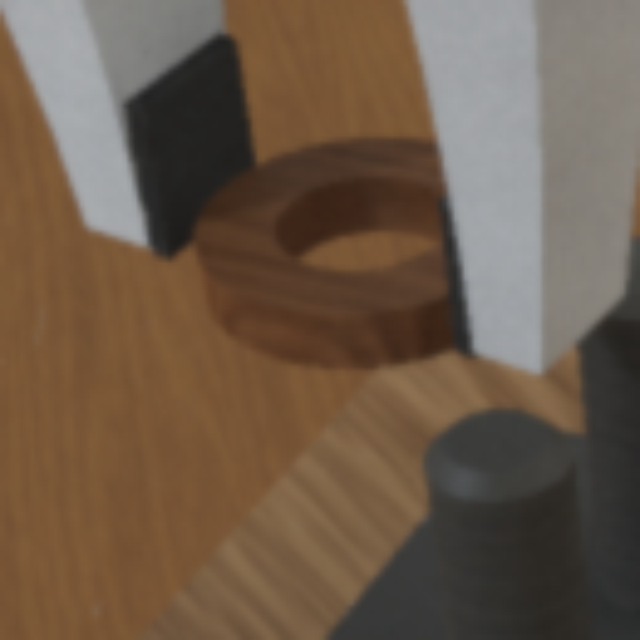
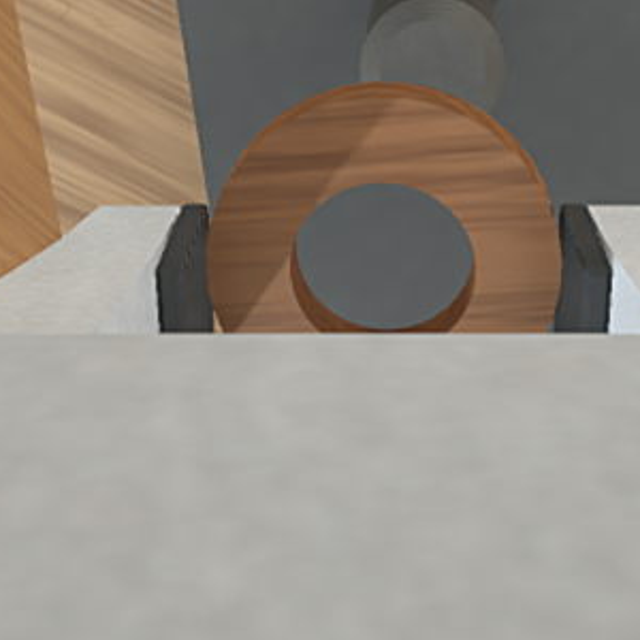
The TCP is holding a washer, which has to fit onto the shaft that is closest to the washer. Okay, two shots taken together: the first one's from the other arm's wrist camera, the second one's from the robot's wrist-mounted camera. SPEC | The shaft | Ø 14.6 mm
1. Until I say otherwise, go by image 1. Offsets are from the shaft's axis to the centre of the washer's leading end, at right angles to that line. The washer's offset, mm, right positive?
-9.4 mm
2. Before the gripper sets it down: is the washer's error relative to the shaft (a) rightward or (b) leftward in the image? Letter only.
b
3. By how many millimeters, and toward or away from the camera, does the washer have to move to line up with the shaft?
5.6 mm away from the camera.
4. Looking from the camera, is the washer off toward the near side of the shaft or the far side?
Near side
